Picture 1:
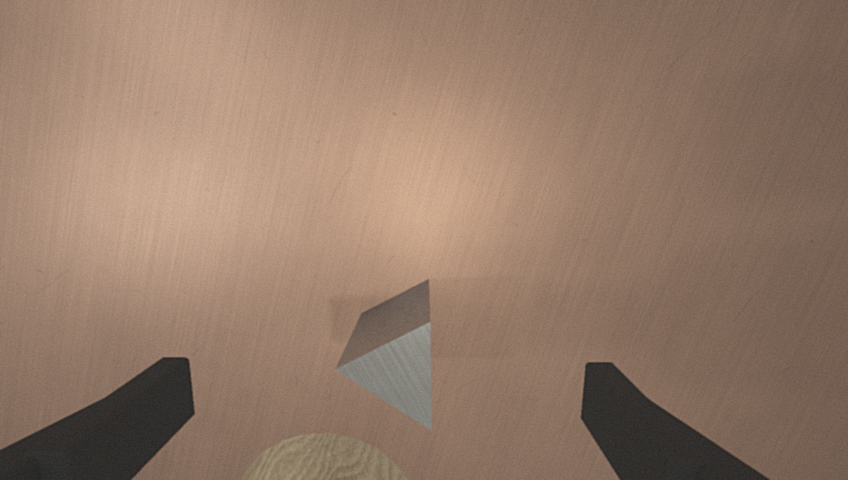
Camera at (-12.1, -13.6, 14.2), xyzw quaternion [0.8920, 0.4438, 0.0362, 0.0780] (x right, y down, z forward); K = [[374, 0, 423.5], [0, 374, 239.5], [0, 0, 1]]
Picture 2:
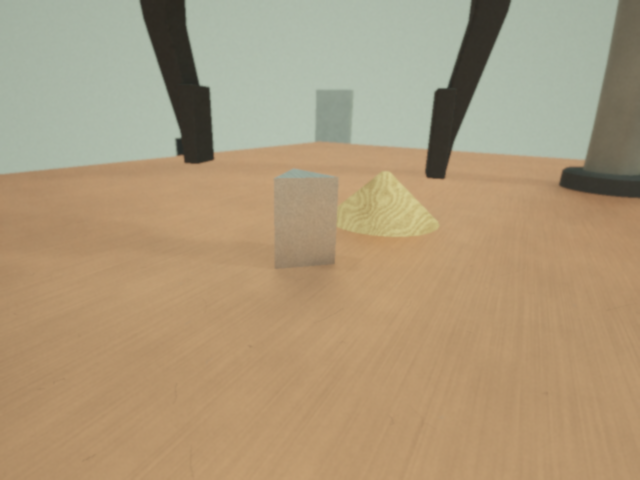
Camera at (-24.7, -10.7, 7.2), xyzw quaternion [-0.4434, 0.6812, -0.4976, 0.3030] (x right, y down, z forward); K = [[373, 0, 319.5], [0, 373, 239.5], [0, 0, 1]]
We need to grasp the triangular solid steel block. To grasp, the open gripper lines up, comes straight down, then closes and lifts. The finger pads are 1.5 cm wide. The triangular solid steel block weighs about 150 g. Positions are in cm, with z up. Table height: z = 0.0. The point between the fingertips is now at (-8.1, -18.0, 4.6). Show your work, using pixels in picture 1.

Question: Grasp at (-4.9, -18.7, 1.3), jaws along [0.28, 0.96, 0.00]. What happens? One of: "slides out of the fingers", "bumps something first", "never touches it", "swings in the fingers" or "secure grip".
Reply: Open fingertips: (304, 455) and (571, 363)
Their height above the table: 1.3 cm
Way in: clear.
Between the pads: nothing. They close 0.7 cm to the side of it.
Answer: never touches it
